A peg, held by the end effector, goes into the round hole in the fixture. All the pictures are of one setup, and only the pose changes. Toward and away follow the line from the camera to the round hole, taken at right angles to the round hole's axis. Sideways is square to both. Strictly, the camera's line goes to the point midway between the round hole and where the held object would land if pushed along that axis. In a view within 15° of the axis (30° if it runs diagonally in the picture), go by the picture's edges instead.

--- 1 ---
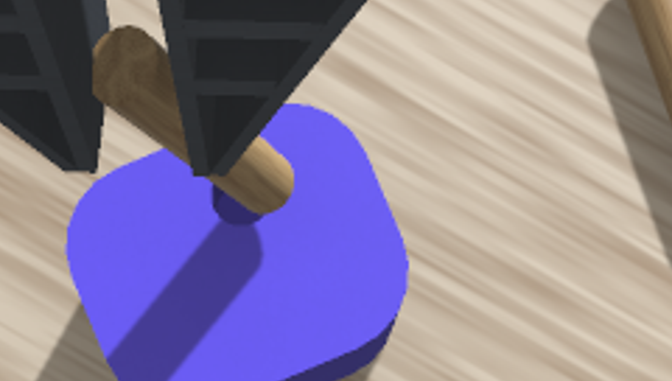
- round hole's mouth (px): (241, 195)

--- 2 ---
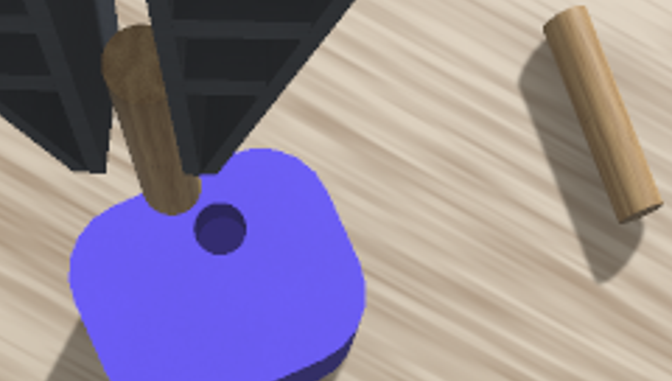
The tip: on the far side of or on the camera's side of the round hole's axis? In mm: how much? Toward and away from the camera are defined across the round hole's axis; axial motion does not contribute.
camera's side, 0.2 mm
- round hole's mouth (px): (220, 228)

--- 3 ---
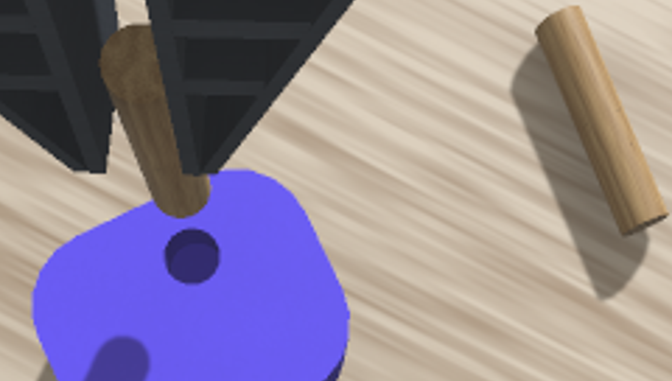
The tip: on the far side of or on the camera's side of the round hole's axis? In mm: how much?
far side, 4.5 mm
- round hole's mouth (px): (191, 256)

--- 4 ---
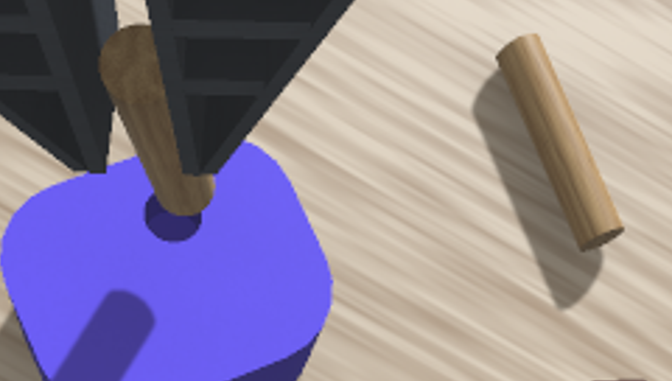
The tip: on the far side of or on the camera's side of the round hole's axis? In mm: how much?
camera's side, 0.5 mm
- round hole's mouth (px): (173, 214)

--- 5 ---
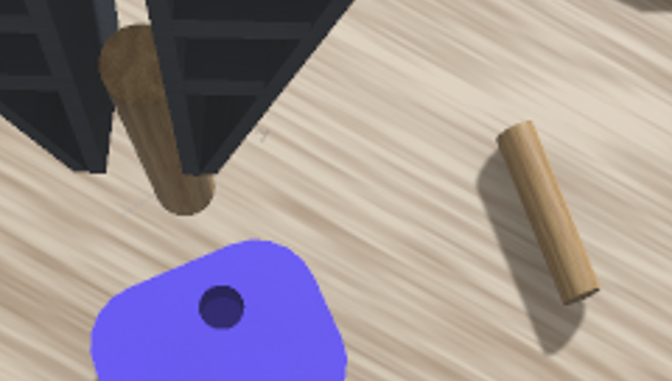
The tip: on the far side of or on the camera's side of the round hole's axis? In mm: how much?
far side, 1.8 mm
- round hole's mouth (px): (221, 307)

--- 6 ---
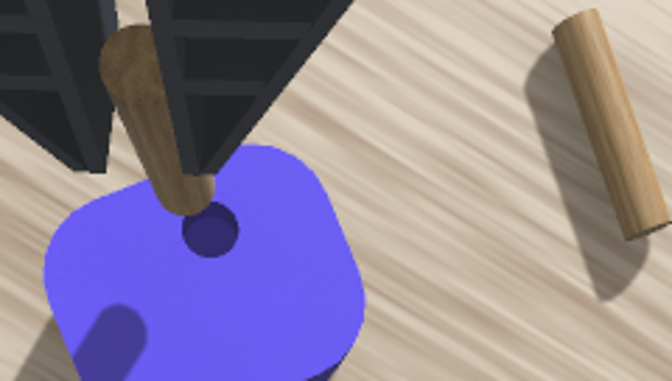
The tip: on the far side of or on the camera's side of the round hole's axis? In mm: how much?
far side, 2.3 mm
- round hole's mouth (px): (210, 229)

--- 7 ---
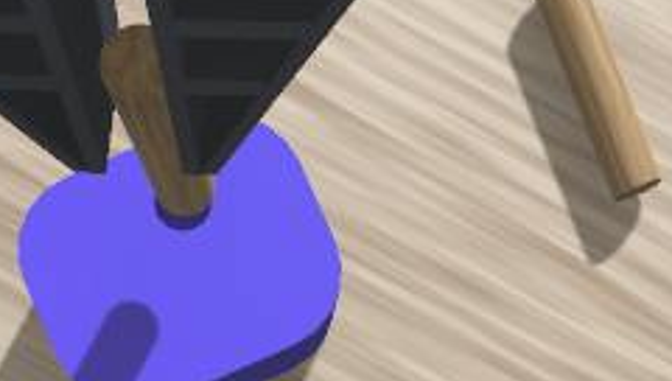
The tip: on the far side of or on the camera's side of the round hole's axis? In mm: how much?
camera's side, 1.7 mm
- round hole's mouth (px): (182, 202)

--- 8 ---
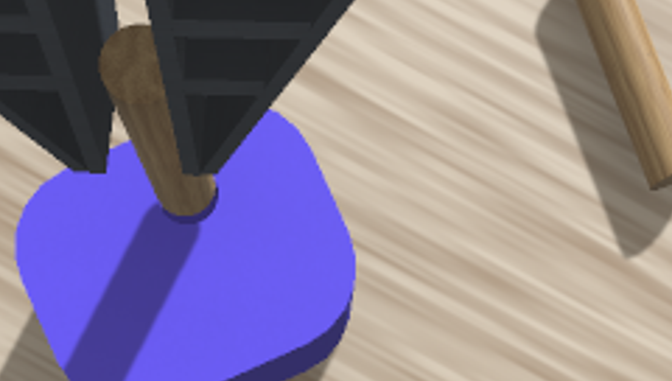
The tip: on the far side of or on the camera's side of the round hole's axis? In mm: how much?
0.0 mm
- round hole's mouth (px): (187, 194)
